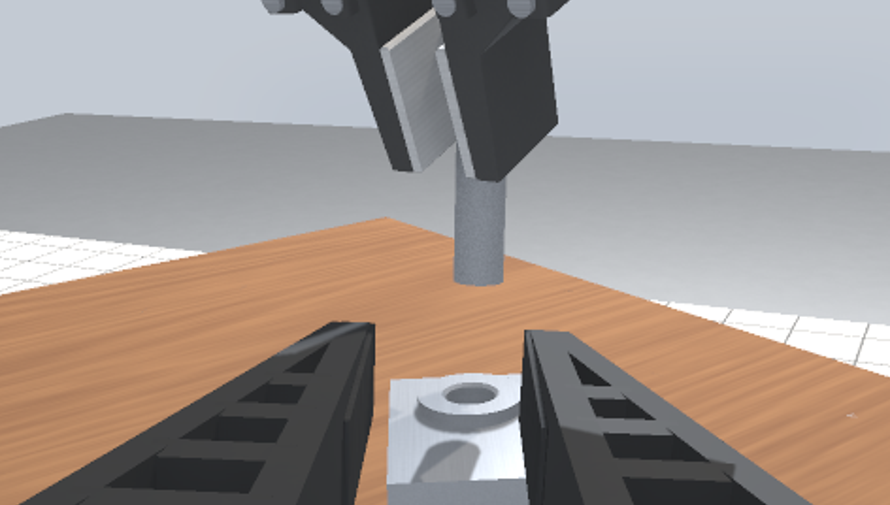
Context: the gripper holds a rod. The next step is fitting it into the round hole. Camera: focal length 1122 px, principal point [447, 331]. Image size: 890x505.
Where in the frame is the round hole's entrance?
[470, 393]
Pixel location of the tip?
[478, 280]
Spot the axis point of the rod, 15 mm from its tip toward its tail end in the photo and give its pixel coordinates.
[480, 209]
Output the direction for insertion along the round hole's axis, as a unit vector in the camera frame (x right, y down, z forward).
[0.03, 0.94, 0.34]
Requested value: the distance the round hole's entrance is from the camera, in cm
23.8 cm
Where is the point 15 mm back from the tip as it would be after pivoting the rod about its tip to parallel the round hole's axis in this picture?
[476, 210]
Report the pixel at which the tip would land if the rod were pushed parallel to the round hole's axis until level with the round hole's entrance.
[481, 385]
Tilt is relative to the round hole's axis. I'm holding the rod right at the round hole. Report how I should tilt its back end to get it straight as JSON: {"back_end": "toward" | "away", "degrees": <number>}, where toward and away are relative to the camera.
{"back_end": "toward", "degrees": 5}
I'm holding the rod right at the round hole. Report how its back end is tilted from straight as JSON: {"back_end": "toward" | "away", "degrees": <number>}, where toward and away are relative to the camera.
{"back_end": "away", "degrees": 5}
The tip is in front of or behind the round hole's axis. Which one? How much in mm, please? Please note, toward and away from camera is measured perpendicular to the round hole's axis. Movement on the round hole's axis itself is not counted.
behind, 4.0 mm
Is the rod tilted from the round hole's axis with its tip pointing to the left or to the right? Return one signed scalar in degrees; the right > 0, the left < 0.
-3
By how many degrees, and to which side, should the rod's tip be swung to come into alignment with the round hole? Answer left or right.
3 degrees, right
